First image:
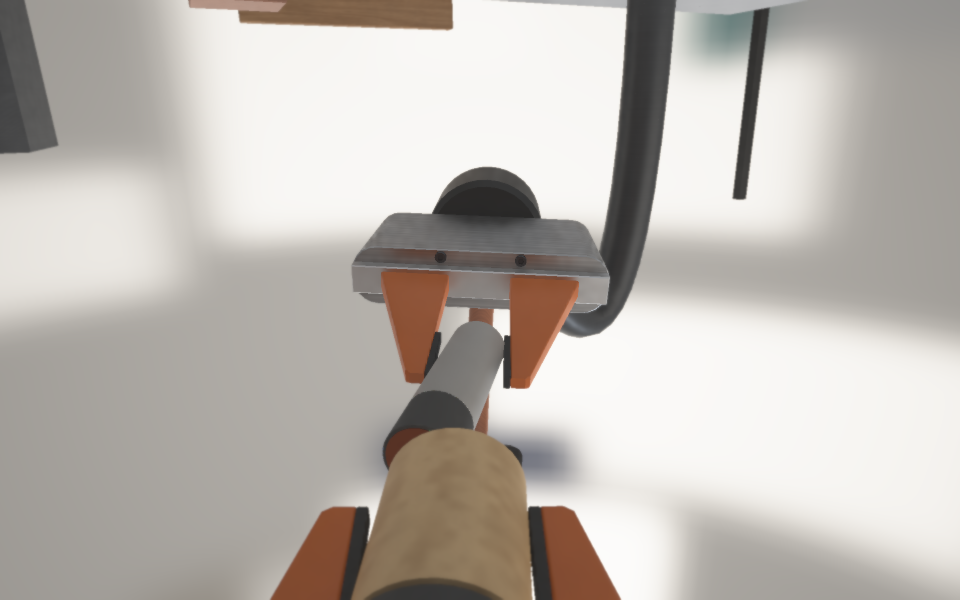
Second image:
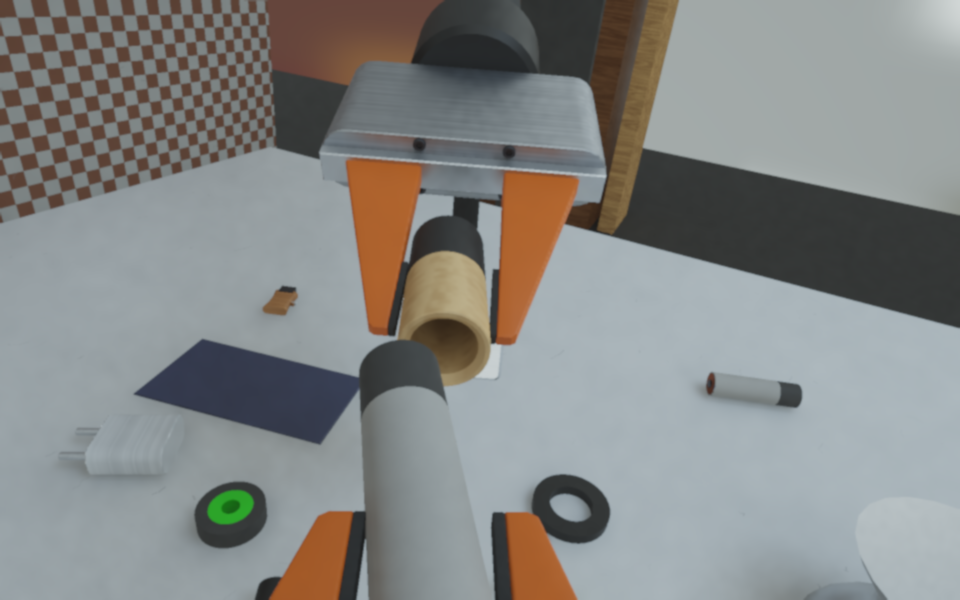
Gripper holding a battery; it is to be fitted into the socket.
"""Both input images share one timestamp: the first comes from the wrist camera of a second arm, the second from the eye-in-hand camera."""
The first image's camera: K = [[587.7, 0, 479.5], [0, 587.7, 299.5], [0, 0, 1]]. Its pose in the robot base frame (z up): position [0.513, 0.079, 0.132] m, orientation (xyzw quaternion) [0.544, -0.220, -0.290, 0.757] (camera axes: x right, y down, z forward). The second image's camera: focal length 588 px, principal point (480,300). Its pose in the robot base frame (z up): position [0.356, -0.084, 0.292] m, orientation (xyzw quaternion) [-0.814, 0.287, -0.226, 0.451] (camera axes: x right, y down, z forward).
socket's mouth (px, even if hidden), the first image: (456,486)
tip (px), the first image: (419,459)
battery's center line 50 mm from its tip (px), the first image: (468,365)
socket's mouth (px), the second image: (443,351)
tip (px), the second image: (399,371)
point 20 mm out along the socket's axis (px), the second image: (441,400)
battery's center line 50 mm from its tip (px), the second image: (425,566)
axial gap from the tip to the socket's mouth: 22.7 mm
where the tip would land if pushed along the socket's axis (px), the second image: (406,316)
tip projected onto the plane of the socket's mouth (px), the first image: (404,531)
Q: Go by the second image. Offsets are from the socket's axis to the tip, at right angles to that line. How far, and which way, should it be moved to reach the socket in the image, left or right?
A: 10.6 mm right
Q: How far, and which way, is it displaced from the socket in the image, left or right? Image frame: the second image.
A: 10.6 mm left
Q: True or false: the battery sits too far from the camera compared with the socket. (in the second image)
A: False
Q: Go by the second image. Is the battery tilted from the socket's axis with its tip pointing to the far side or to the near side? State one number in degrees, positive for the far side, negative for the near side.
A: +1
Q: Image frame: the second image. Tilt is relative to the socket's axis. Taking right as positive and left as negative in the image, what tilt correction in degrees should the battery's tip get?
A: 10°
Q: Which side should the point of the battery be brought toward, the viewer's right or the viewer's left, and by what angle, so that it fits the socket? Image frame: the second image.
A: The viewer's right, 10°
